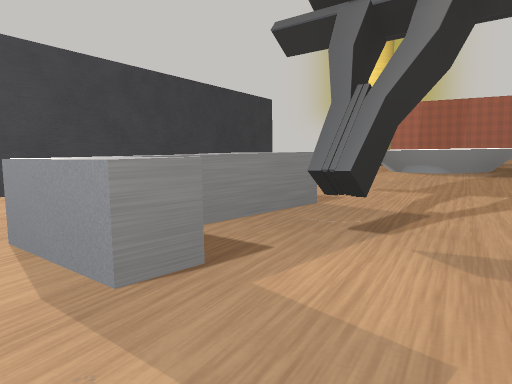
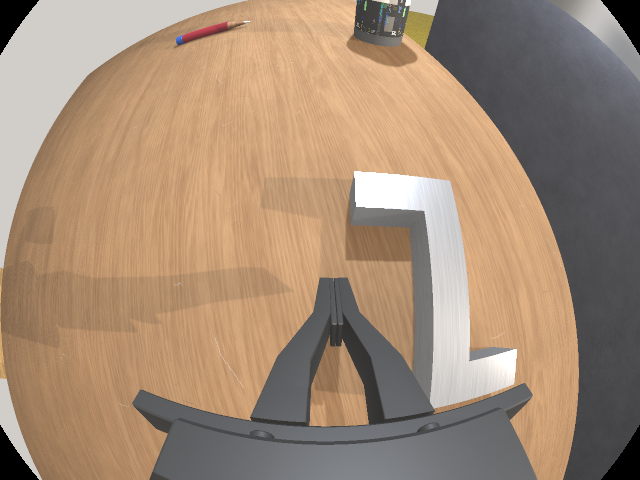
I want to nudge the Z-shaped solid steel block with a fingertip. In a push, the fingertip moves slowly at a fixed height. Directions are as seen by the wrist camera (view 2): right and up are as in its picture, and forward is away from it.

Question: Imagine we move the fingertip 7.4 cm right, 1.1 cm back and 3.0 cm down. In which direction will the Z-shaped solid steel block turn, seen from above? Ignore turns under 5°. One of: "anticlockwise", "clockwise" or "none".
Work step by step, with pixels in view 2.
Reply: The push goes from (333, 288) to (471, 339).
In view 2, it goes mostly right.
The center of mass is at (439, 288). Projected to the push's height, it's at (443, 287).
The push's line passes below the center of mass.
Pushing right, below the center of mass, turns it counterclockwise.
Answer: anticlockwise

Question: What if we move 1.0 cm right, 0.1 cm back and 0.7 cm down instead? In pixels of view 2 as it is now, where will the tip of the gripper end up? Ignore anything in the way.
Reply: (353, 302)

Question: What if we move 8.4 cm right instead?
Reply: (480, 280)
